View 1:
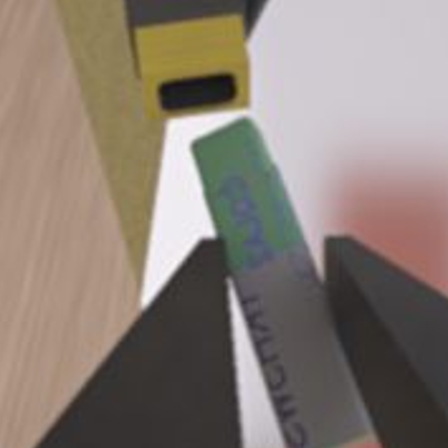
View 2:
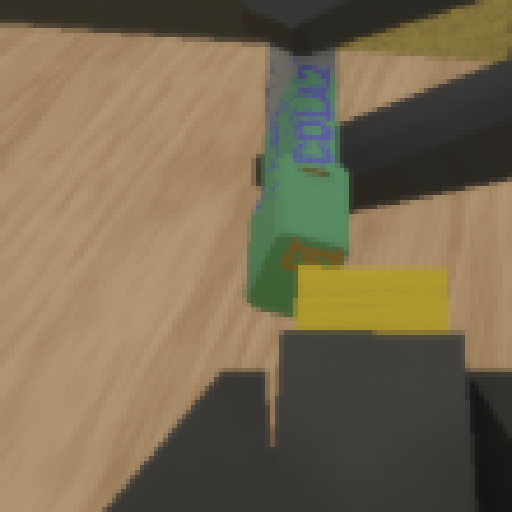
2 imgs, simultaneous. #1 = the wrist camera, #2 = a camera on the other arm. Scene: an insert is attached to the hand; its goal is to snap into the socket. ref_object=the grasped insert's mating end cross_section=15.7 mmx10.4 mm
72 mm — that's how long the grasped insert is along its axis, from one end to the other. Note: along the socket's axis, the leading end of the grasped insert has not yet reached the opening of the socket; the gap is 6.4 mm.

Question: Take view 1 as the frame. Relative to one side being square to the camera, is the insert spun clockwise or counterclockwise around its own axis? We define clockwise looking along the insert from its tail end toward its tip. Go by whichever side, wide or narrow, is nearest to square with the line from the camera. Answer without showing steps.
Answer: Counterclockwise

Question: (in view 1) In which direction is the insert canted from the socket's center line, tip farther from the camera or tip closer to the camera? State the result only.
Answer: Closer

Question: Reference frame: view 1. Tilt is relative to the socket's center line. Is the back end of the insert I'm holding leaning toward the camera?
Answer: No.

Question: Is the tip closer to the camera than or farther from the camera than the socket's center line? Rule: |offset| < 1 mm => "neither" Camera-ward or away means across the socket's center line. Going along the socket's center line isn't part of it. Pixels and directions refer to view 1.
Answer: Farther

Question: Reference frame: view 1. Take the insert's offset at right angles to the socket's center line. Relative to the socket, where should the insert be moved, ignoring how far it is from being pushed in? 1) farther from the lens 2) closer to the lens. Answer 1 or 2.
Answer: 2

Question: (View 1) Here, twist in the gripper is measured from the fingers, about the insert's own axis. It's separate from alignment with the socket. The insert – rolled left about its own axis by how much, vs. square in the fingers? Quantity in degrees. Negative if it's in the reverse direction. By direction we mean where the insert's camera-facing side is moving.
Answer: 21.4

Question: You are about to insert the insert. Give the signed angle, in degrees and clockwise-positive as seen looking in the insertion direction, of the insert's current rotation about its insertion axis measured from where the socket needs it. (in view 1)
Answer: -19.5°

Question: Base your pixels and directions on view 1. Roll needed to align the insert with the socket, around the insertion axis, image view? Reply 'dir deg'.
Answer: cw 19.5

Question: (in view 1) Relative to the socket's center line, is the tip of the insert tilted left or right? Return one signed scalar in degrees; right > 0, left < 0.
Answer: -7.9

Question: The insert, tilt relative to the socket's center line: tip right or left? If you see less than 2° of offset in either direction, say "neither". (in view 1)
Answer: Left

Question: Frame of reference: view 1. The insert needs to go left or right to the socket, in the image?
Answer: Left
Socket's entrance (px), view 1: (197, 92)
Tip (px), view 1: (224, 137)
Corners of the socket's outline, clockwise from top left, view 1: (158, 83), (233, 72), (234, 101), (163, 112)
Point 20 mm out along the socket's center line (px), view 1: (210, 169)
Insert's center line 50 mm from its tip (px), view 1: (297, 342)
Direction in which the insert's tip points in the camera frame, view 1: [-0.29, -0.83, 0.47]
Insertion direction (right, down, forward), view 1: [-0.15, -0.85, 0.50]
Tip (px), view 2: (296, 278)
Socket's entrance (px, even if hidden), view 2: (371, 339)
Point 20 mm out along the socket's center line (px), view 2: (371, 245)
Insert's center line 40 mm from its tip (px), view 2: (300, 83)
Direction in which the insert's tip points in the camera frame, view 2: [-0.04, 0.71, -0.70]
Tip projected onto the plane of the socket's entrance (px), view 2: (294, 309)
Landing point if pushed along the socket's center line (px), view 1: (220, 114)

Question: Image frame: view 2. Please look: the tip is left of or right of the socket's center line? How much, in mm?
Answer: Left, 9.9 mm

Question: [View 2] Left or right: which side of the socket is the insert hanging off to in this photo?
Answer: left
